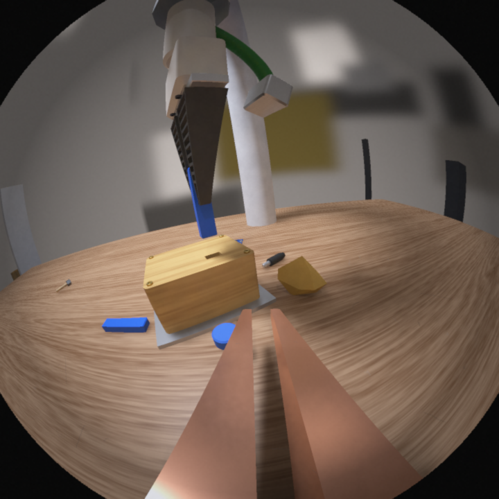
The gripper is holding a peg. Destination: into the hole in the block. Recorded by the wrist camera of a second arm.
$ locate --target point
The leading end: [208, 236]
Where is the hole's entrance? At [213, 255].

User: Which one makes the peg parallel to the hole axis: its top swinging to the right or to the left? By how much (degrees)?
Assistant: 0 deg

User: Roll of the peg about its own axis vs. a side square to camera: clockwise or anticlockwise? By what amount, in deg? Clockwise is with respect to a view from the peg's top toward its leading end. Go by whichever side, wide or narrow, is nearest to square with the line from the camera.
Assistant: Unclear from this view: probably between 0 deg and 30 deg anticlockwise. A closer look or another angle would help.

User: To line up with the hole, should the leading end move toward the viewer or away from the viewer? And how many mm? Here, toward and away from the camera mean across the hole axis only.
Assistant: Unclear from this view: somewhere between 2.0 mm toward and 8.0 mm away. I'd look again from closer, or from another side.

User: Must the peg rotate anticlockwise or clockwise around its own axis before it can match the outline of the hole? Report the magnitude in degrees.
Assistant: Hard to tell from this view: somewhere between 16 deg clockwise and 14 deg anticlockwise. A closer look or another angle would help.

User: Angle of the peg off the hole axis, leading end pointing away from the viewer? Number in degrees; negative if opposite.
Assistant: 0
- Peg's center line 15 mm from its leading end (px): [205, 217]
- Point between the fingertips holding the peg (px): [202, 203]
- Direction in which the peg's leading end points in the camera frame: [0.13, 0.92, 0.37]
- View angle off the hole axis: 68 deg
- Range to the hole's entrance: 14.9 cm
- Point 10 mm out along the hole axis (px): [210, 244]
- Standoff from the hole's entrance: 16.9 mm
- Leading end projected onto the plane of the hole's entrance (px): [213, 255]
